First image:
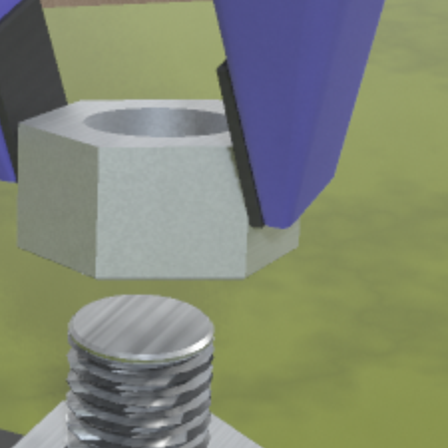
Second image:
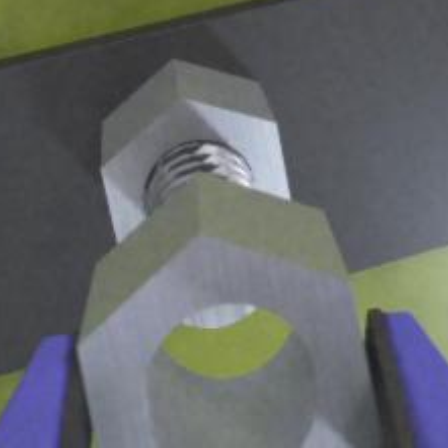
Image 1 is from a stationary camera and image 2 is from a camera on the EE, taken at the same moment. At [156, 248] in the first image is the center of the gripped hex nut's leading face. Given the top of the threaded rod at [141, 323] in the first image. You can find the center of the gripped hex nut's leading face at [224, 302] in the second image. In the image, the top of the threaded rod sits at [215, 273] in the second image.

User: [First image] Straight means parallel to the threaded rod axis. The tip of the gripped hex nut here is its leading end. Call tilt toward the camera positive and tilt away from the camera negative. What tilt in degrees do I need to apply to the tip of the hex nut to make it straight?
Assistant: -10°
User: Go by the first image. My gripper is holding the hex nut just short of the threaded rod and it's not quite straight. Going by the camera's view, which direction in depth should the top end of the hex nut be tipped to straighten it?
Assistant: Toward the camera
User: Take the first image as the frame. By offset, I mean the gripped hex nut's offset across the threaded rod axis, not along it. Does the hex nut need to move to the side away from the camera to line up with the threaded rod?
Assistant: No
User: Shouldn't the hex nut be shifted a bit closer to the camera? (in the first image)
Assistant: Yes
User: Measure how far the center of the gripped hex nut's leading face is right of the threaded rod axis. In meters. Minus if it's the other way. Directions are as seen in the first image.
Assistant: 0.002
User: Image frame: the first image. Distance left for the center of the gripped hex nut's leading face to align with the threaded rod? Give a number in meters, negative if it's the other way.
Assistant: 0.002
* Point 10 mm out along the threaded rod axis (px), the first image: [143, 255]
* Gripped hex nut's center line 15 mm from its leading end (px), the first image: [160, 137]
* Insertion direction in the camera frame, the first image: [0.05, 0.89, 0.44]
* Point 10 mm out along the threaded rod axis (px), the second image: [224, 324]
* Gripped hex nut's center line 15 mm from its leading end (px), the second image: [230, 381]
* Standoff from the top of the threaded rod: 0.010 m
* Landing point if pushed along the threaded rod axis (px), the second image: [214, 253]
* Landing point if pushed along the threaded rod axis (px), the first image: [154, 315]
